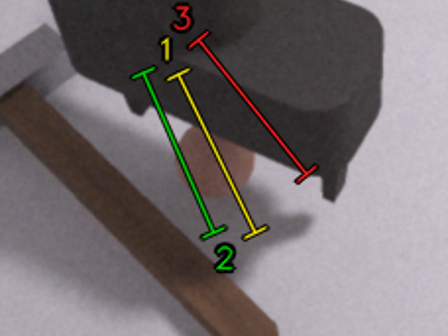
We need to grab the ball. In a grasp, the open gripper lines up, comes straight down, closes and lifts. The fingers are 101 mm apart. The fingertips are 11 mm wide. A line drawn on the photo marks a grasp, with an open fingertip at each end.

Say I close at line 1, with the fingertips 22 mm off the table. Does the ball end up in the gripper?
Yes
